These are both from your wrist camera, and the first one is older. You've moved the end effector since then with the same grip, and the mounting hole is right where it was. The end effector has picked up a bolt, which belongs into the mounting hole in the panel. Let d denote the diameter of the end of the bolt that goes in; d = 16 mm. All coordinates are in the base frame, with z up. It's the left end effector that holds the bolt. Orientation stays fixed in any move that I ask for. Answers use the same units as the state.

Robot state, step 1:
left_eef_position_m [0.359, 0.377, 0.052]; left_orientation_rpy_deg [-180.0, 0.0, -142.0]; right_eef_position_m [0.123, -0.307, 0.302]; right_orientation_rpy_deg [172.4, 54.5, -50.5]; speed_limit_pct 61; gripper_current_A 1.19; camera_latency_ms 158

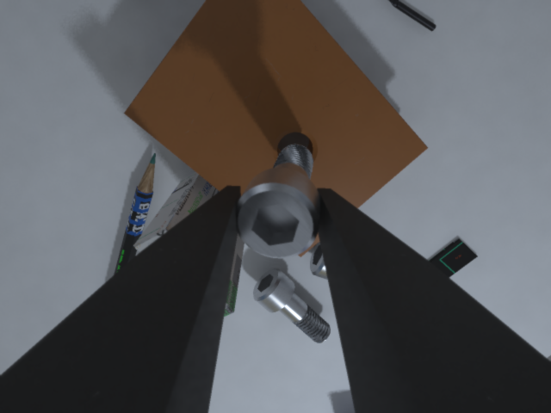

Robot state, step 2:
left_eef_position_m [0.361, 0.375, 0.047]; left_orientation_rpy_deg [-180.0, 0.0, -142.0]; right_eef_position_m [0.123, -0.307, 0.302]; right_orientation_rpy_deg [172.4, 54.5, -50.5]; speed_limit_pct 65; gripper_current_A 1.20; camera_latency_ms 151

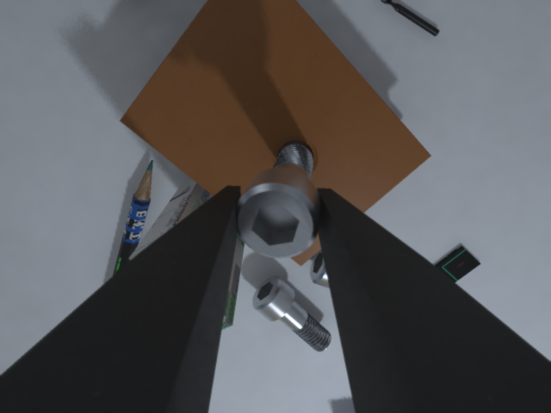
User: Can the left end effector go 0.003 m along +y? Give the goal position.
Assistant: [0.361, 0.378, 0.047]
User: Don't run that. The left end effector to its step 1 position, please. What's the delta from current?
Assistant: [-0.002, 0.002, 0.005]
